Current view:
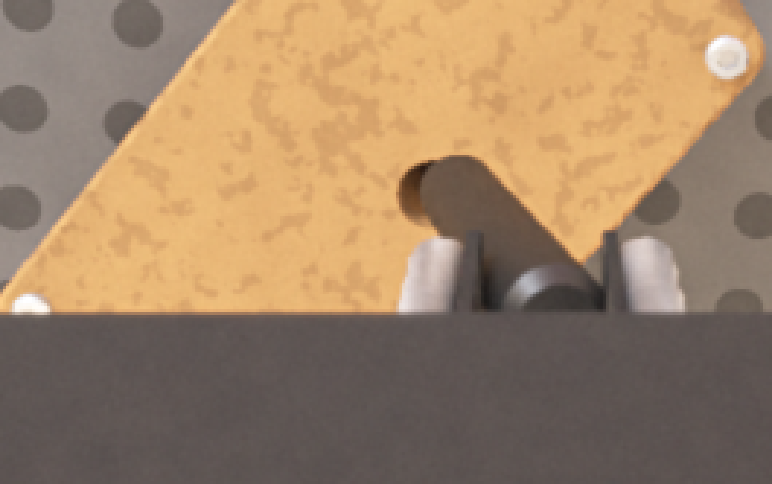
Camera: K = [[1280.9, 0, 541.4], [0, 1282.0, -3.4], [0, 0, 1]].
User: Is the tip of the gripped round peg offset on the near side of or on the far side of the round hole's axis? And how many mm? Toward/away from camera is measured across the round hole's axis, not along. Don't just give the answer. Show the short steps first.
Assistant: Tip at [456, 189], round hole at [433, 195]
Gap along the axis ≈ 10.3 mm
Pushed straight in, it lands at [461, 162]
Its miss has a component of 37.4 px to the near side
Scale that way ≈ 6.45 px/mm
Offset = 37.4 / 6.45 = 5.8 mm
=> Near side, 5.8 mm

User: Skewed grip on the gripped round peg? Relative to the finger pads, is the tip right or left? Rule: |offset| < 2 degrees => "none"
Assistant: Left

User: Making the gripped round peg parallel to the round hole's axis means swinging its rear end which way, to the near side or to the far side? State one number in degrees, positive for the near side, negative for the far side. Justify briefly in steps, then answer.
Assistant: Tip at [456, 189]
50 mm back along its center line: [531, 289]
If it were straight, that would be at [423, 385]
The difference has a component of 103.4 px to the near side
At about 9.2 px/mm, that's 103.4 / 9.2 = 11.2 mm
Its rear end leans asin(11.2 / 50) = 13° that way, so its tip points to the far side
=> -13

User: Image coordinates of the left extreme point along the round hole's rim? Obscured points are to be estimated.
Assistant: [397, 188]

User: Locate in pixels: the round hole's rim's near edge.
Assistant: [439, 161]

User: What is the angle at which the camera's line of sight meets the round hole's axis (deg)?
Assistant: 23 degrees

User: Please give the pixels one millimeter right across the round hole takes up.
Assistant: 6.9

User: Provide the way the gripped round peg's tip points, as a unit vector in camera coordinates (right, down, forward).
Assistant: [-0.21, -0.05, 0.98]

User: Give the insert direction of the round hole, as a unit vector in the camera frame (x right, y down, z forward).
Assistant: [0.00, -0.24, 0.97]
